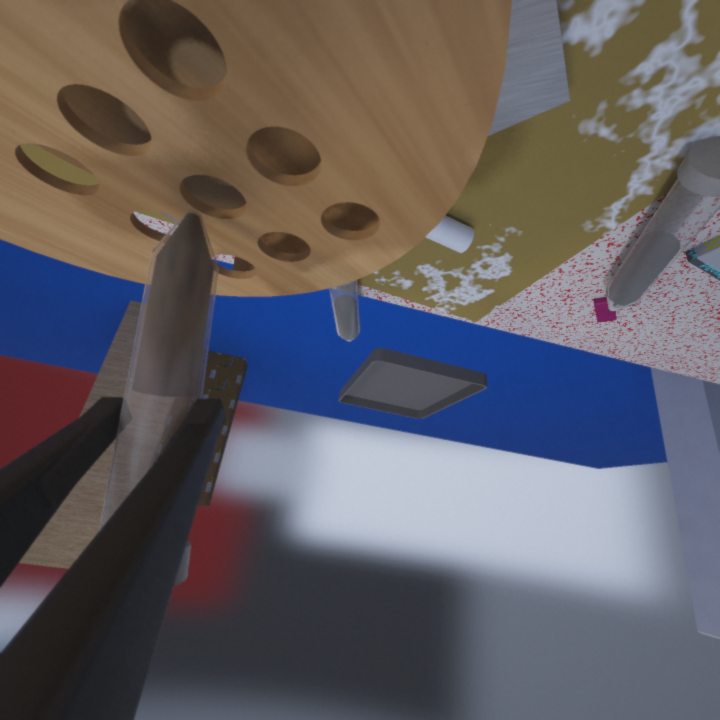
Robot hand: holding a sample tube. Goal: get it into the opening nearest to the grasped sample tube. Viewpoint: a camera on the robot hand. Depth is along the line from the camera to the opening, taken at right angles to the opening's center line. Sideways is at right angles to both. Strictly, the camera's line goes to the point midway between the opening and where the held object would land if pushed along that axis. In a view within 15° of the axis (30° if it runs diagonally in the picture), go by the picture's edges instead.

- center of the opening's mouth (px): (214, 198)
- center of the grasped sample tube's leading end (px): (193, 215)
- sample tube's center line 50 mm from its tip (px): (172, 350)
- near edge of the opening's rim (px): (219, 178)
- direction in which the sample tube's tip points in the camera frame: [0.01, -0.96, 0.28]

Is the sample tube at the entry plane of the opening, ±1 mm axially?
no
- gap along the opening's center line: 3.9 mm
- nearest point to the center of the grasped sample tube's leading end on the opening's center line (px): (212, 208)
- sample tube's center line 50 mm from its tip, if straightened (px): (164, 350)
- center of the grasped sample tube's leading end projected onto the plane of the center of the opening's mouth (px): (195, 205)

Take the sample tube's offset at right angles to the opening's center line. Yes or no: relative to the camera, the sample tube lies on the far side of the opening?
Yes

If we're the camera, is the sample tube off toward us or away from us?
away from us

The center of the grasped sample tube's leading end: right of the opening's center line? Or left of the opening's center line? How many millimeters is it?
left, 5.3 mm
